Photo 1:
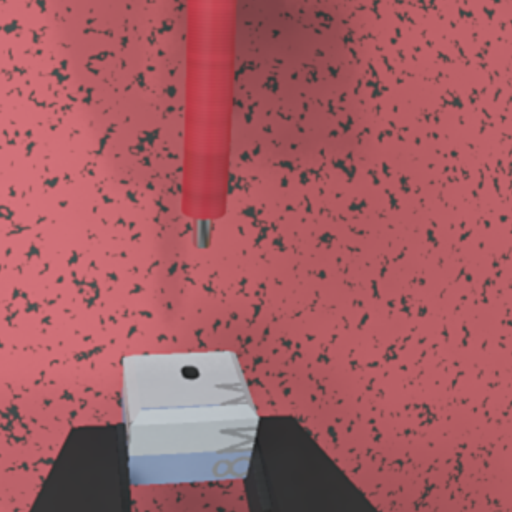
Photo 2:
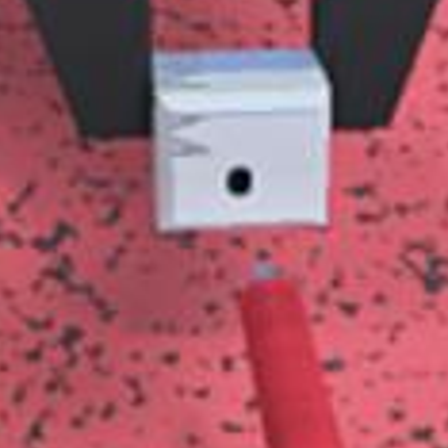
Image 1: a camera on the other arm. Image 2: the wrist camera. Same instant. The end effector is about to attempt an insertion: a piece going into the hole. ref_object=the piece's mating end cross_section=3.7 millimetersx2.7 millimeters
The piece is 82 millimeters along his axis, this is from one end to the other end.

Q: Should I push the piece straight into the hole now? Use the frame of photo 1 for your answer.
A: Yes. It's lined up and straight, so push it straight in.
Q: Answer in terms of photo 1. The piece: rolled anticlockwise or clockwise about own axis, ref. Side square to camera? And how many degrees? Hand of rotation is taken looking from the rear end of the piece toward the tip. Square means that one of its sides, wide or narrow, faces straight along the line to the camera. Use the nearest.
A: Unclear from this view: somewhere between 10° clockwise and 19° anticlockwise. I'd look again from closer, or from another side.
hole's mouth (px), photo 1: (190, 372)
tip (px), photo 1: (201, 243)
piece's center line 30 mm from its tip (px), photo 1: (210, 43)
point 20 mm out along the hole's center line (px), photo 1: (199, 269)
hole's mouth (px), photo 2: (239, 181)
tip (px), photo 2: (264, 279)
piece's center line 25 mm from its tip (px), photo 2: (296, 413)
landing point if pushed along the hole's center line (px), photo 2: (239, 181)
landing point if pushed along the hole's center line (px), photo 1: (190, 372)
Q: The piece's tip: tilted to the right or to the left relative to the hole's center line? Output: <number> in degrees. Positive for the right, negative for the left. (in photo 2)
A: 0
